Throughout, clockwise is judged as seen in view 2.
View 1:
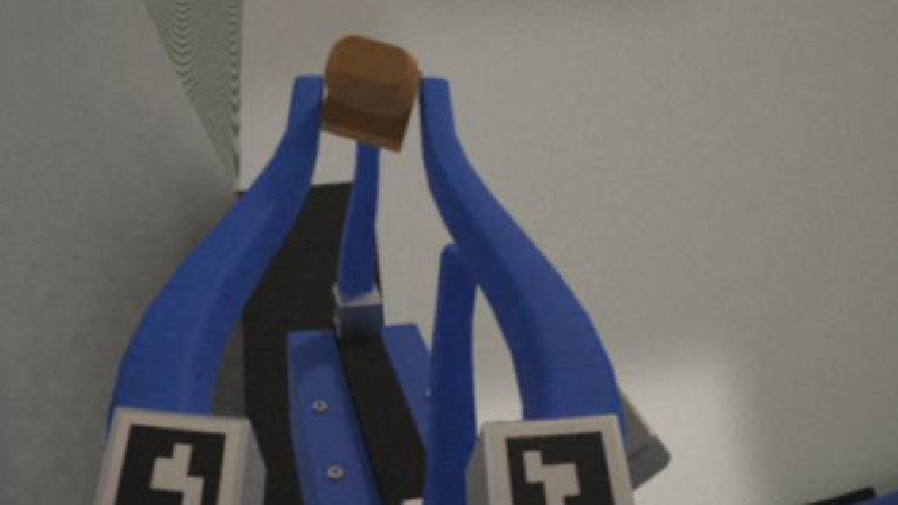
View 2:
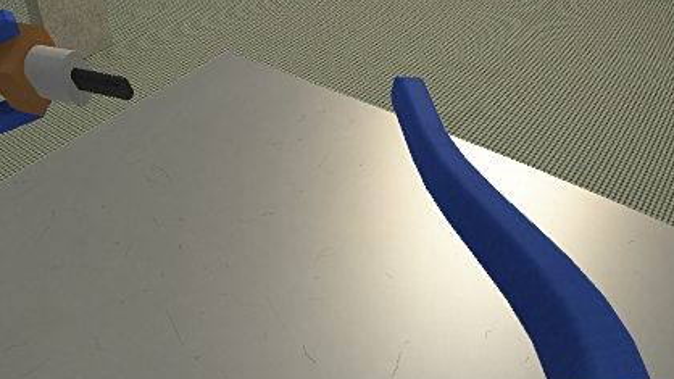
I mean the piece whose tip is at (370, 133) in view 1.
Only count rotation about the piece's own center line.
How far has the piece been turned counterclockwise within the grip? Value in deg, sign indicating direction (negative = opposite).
15.1
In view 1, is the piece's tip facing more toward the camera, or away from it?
Away
